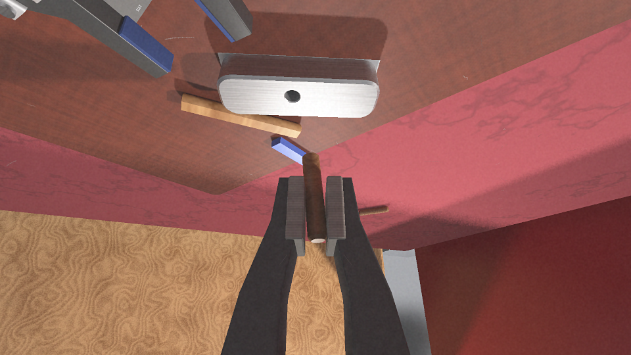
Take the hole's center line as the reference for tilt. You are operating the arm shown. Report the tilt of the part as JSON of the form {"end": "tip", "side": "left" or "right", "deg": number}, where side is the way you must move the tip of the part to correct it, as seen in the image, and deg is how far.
{"end": "tip", "side": "right", "deg": 3.9}
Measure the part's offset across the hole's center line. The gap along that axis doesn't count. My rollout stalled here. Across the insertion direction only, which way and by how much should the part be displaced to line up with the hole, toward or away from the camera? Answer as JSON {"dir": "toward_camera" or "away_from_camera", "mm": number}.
{"dir": "away_from_camera", "mm": 3.3}
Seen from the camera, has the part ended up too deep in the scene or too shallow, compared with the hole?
Too shallow
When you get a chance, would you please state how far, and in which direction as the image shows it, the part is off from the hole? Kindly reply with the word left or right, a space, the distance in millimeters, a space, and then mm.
right 10.0 mm
